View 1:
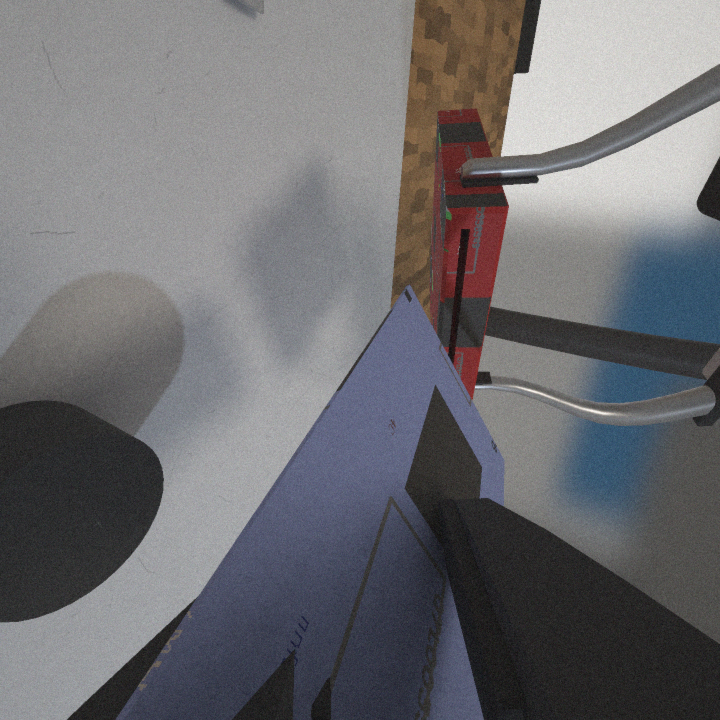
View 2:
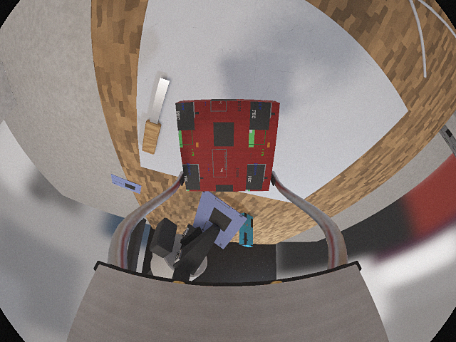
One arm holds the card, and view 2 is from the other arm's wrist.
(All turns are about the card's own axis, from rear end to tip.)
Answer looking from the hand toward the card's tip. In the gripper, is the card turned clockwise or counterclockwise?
Counterclockwise
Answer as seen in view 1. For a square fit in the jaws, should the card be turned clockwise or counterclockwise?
Clockwise
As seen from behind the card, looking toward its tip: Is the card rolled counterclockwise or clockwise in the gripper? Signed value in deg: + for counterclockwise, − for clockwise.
+26
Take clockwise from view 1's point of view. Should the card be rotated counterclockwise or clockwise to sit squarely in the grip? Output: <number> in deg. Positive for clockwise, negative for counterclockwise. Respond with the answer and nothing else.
+26
